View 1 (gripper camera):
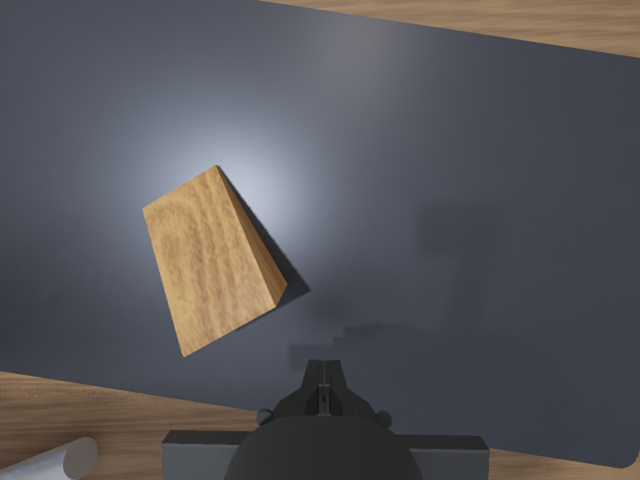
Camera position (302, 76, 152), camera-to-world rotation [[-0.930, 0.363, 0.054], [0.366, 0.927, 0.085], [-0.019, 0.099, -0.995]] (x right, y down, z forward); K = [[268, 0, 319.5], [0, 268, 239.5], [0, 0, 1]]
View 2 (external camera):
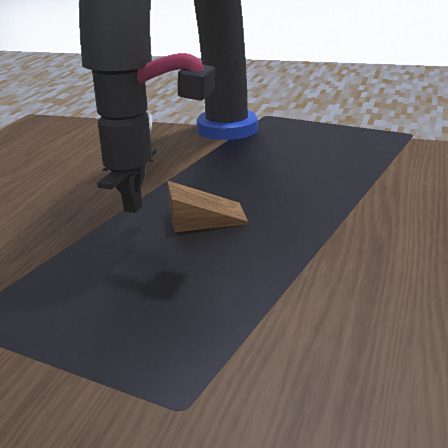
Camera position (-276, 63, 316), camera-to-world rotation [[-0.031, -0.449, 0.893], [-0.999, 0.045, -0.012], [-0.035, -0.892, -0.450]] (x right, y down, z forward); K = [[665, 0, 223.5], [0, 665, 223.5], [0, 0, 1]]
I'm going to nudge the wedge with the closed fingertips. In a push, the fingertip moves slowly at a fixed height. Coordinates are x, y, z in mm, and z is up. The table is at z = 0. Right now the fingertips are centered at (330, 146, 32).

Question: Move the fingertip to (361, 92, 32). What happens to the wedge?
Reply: It slides along with almost no turn.
